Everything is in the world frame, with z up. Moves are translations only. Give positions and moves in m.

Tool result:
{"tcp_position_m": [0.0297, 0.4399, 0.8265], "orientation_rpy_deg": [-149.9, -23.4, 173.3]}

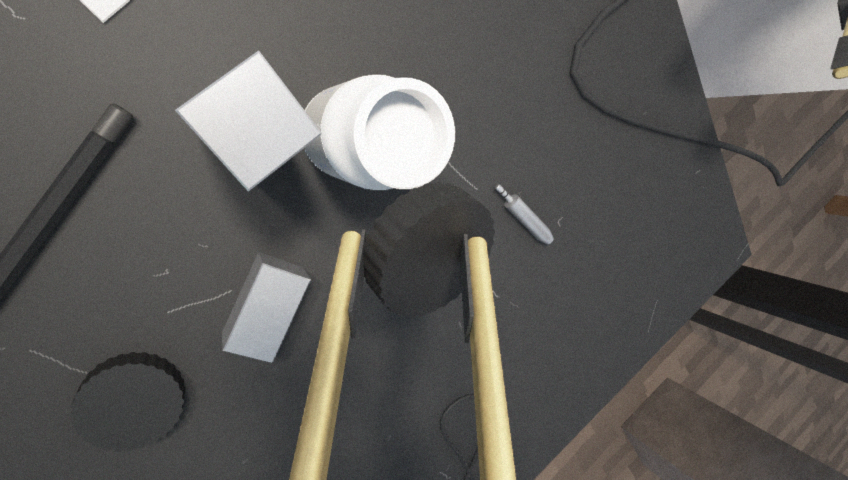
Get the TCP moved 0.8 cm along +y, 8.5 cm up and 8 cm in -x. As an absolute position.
[-0.0503, 0.4479, 0.9115]
